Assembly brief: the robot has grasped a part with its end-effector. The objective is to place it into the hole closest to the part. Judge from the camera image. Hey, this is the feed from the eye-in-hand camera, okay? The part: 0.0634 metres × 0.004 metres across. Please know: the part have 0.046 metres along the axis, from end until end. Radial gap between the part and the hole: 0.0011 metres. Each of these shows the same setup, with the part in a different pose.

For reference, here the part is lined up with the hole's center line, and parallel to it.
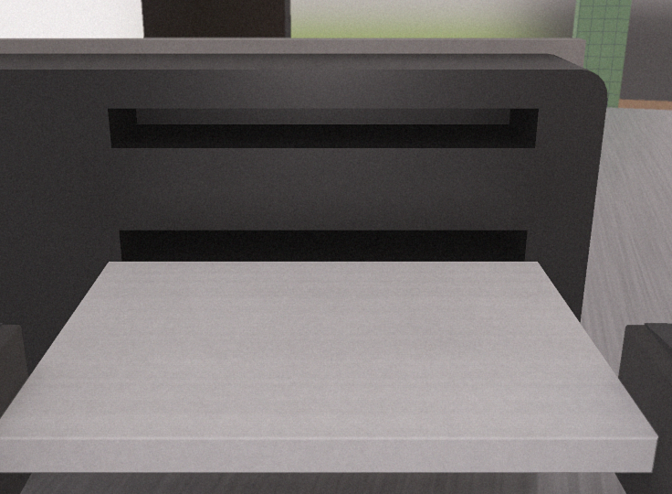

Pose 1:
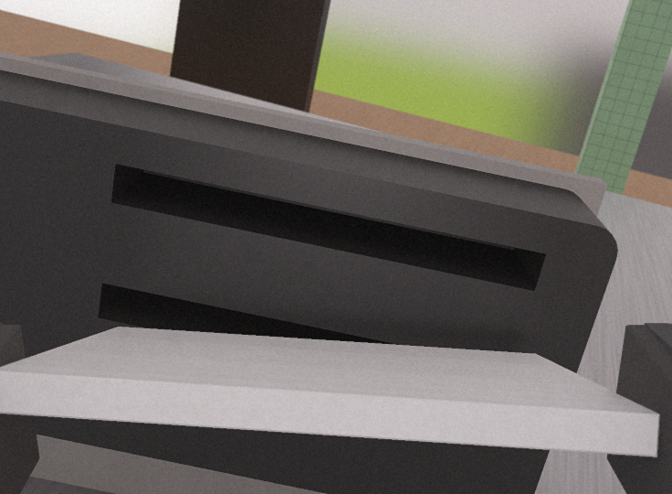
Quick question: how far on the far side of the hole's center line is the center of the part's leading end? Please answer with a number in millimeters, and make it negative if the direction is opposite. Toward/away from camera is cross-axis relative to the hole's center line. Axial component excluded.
-1.4
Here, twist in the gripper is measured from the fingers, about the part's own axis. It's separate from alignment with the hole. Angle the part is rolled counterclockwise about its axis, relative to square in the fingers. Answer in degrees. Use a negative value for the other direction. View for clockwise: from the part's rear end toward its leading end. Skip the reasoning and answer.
-4
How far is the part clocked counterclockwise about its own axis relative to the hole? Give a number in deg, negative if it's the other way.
8
